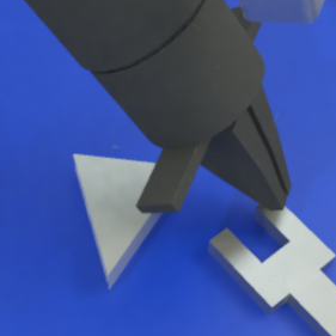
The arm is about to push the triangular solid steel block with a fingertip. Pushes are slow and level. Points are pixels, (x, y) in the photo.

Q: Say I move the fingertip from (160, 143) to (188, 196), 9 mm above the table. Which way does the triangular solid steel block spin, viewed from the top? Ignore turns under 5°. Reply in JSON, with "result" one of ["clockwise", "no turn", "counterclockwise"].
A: {"result": "clockwise"}
